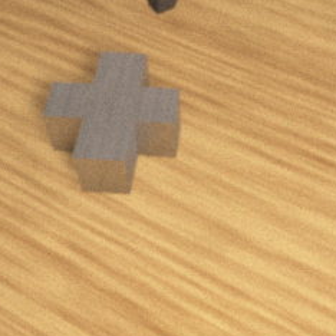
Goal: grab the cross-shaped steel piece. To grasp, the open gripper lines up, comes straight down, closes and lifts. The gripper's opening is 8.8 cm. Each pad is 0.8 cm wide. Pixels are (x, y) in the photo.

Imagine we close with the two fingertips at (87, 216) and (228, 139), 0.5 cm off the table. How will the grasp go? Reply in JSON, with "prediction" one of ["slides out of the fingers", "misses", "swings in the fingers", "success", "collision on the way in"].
{"prediction": "slides out of the fingers"}
